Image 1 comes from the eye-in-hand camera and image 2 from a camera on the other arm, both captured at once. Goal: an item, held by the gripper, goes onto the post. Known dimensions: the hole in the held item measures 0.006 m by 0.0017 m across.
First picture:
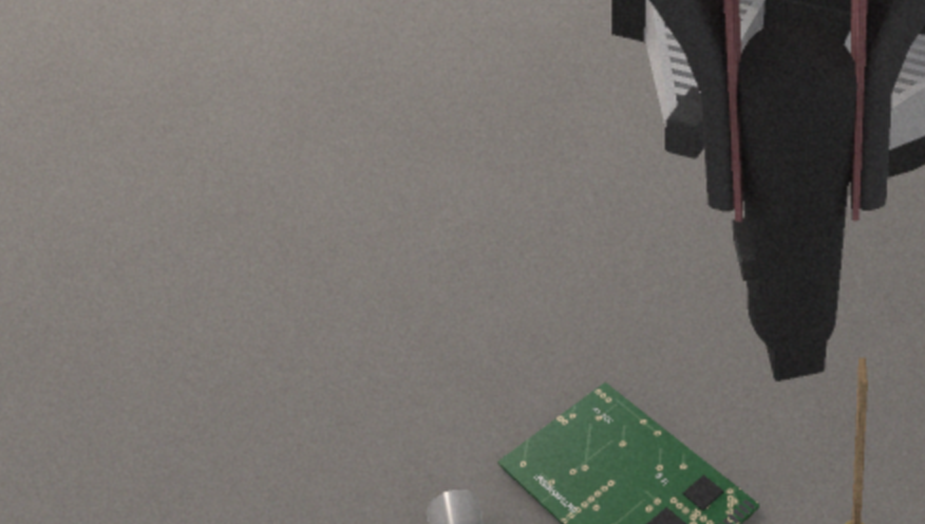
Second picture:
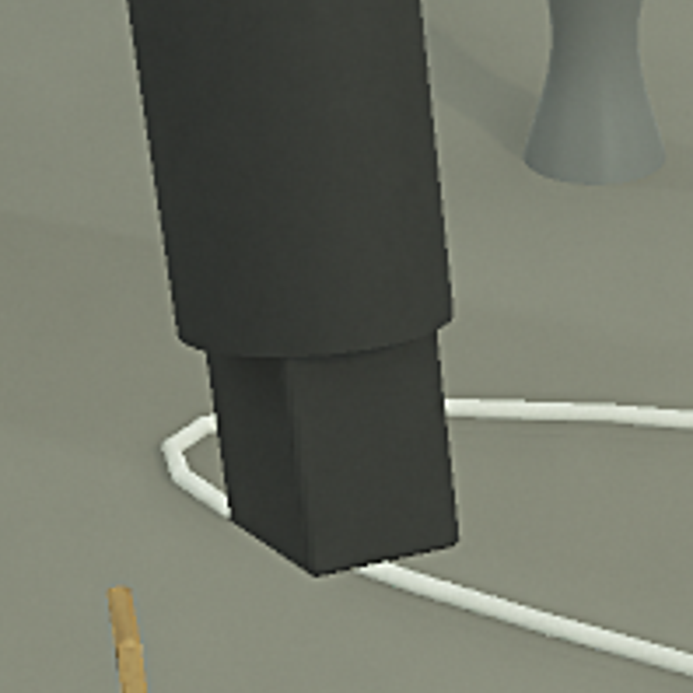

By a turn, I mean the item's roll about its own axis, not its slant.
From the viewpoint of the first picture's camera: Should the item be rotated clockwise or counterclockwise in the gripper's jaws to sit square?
clockwise

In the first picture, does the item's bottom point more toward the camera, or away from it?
away
